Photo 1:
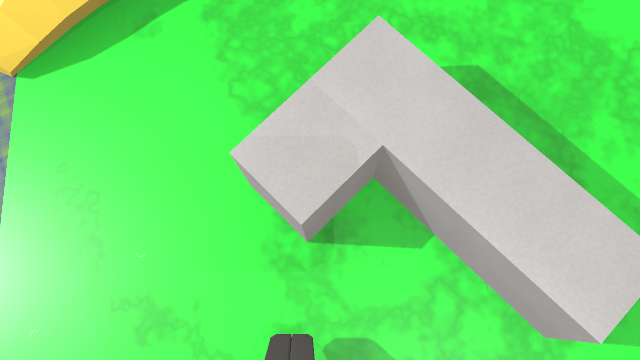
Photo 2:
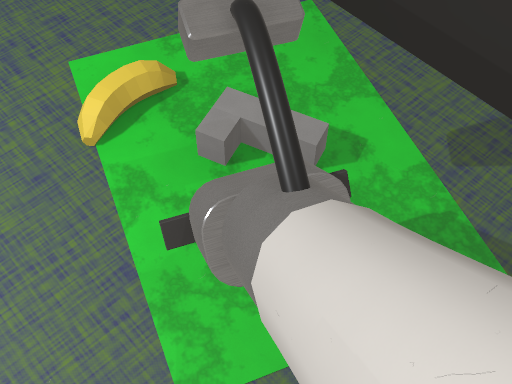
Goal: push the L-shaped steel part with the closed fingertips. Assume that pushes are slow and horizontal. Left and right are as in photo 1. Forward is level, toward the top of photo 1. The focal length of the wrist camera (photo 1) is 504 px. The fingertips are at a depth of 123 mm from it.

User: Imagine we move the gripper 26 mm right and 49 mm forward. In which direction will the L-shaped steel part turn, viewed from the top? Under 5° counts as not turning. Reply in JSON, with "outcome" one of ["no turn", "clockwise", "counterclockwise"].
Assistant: {"outcome": "clockwise"}

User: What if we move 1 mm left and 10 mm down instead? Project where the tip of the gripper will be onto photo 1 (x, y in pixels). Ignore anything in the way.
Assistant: (292, 336)
